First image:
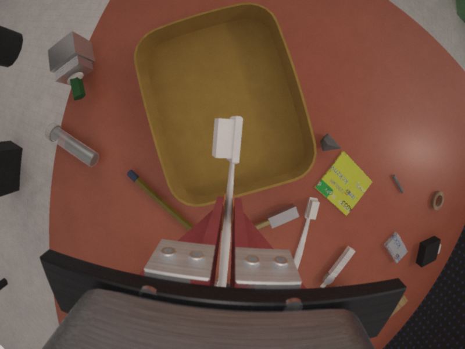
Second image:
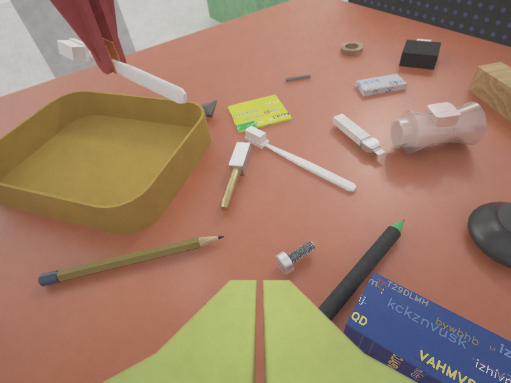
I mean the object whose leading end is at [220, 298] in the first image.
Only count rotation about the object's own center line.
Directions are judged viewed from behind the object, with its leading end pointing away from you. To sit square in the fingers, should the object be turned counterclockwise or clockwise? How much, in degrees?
clockwise, 19°

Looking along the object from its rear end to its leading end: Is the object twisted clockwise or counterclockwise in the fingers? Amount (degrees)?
counterclockwise, 19°

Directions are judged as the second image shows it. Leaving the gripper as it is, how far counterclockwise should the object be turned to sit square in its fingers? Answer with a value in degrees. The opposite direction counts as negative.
19

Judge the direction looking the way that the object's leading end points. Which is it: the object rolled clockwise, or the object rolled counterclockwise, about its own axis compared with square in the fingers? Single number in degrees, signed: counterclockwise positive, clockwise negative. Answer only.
19
